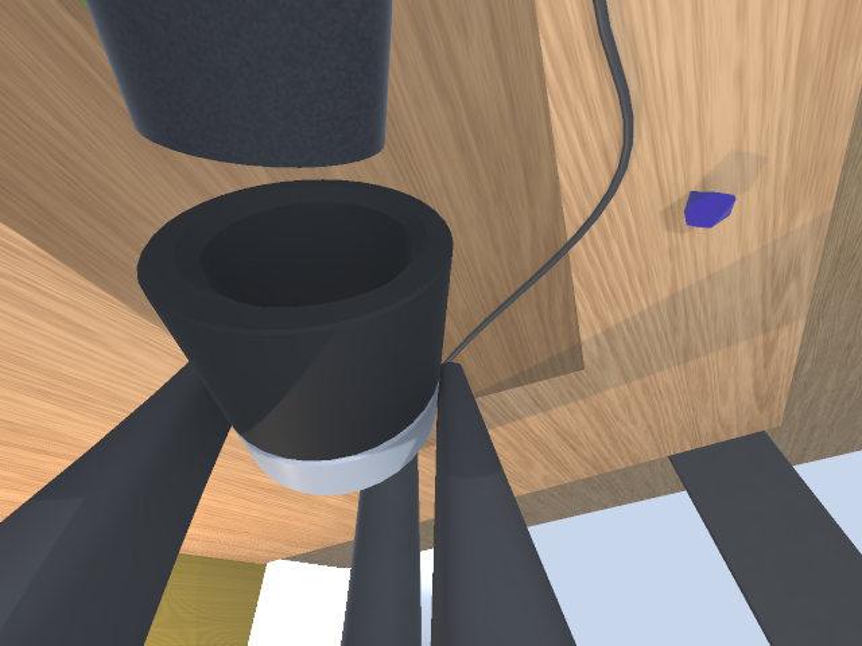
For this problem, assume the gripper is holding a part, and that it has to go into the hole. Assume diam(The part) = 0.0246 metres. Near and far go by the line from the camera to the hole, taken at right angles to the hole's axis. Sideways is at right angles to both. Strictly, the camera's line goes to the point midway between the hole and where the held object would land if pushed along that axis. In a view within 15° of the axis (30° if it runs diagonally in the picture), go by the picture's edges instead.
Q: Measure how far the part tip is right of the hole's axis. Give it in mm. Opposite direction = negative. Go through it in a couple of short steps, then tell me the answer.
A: Leading end at (273, 126), hole at (311, 232)
Gap along the axis ≈ 13.9 mm
Pushed straight in, it lands at (300, 237)
Its miss has a component of 11.8 px left
Scale that way ≈ 7.5 px/mm
Offset = 11.8 / 7.5 = 1.6 mm
So: -1.6

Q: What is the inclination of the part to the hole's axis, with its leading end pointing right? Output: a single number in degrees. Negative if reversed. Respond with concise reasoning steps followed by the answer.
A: Leading end at (273, 126)
10 mm back along its center line: (256, 6)
If it were straight, that would be at (245, 4)
The difference has a component of 11.6 px right
At about 12.01 px/mm, that's 11.6 / 12.01 = 1.0 mm
Its tail end leans asin(1.0 / 10) = 6° that way, so its leading end points left
So: -6

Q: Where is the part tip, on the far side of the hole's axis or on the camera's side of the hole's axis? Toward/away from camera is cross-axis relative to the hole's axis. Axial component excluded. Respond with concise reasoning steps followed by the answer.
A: Leading end at (273, 126), hole at (311, 232)
Gap along the axis ≈ 13.9 mm
Pushed straight in, it lands at (300, 237)
Its miss has a component of 4.5 px towards the camera
Scale that way ≈ 3.46 px/mm
Offset = 4.5 / 3.46 = 1.3 mm
So: Camera's side
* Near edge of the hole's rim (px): (326, 292)
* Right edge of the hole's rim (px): (408, 220)
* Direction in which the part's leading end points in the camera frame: [-0.17, 0.73, 0.66]
